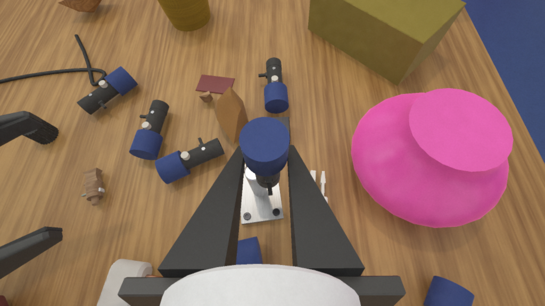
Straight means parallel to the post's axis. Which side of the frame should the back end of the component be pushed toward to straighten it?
Left
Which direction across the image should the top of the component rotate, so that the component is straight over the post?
Left
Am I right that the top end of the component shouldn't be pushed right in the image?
Yes
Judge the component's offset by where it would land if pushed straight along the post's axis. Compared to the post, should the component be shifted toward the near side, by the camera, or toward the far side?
Toward the far side, 7.1 mm.
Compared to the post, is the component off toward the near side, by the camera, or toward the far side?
Toward the near side, 7.1 mm.
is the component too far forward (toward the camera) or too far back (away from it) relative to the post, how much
too far forward, 7.1 mm
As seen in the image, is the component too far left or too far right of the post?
Too far right
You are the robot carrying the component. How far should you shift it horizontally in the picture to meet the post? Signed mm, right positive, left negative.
-8.9 mm
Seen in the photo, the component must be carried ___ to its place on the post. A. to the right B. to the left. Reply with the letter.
B
